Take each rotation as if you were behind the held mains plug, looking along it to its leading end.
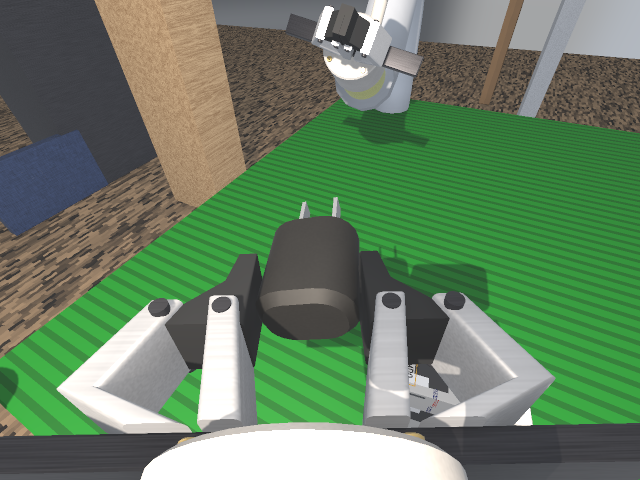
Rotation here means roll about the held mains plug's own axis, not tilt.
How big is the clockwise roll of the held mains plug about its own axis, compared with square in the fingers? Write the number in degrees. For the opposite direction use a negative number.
-13
